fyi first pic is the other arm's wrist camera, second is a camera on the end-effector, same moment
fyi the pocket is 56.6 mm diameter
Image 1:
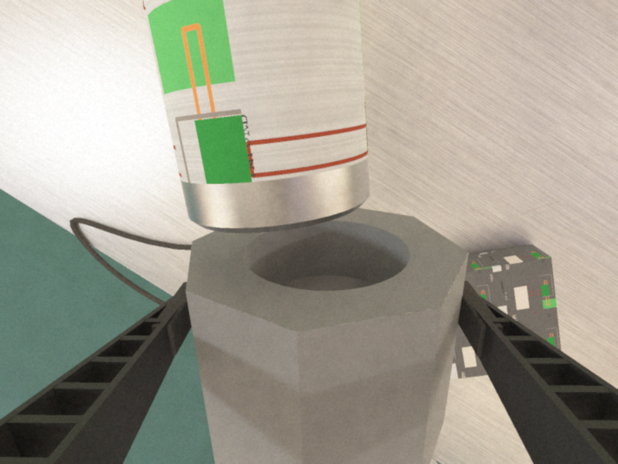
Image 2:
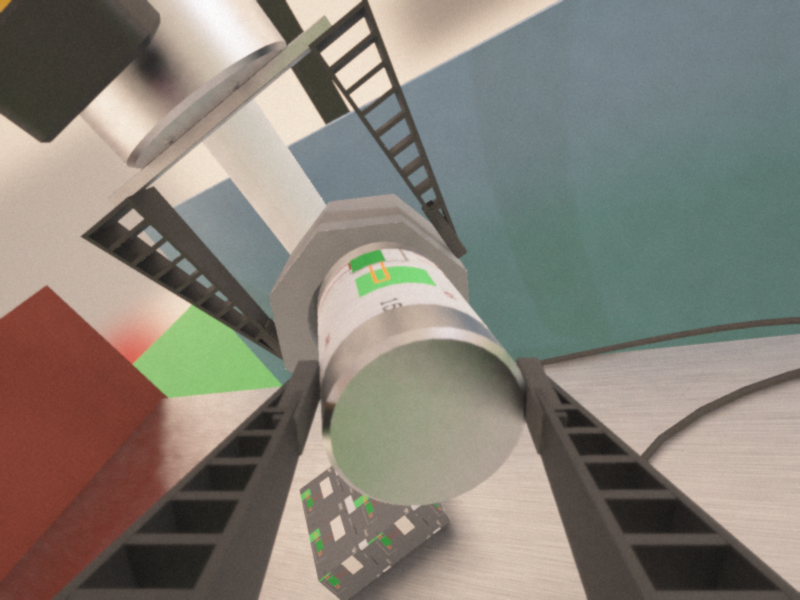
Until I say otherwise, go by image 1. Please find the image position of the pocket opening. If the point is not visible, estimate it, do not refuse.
(326, 248)

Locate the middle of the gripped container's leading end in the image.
(280, 206)

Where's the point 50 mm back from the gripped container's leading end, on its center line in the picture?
(256, 25)

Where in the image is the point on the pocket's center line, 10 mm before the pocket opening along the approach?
(325, 221)

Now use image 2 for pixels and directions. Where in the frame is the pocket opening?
(369, 319)

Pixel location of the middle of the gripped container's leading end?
(383, 304)

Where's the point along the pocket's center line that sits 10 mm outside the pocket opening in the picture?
(369, 328)

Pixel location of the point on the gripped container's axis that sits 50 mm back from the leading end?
(404, 360)

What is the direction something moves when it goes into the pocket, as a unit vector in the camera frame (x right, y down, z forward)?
[-0.07, -0.36, 0.93]

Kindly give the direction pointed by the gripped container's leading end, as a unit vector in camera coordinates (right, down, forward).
[-0.17, -0.36, 0.92]

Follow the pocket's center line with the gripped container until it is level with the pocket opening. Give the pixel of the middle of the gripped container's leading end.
(382, 289)

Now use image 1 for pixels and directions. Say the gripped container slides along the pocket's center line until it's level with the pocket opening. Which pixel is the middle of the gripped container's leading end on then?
(283, 259)

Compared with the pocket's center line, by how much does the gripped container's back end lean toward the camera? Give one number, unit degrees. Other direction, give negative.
-4

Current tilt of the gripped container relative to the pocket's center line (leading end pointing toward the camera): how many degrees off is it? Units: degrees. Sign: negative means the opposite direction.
+4

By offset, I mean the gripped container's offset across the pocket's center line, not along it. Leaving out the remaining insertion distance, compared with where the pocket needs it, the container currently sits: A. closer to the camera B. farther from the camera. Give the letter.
A

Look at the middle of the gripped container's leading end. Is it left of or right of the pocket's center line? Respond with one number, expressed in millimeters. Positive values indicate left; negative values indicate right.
+14

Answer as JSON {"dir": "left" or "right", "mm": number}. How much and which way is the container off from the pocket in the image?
{"dir": "left", "mm": 14}

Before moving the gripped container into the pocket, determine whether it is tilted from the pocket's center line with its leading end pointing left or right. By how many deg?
right, 5 deg

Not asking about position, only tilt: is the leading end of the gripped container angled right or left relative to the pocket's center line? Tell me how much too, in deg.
right, 5 deg

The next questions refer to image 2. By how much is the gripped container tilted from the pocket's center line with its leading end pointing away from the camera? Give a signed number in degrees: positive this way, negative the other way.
0
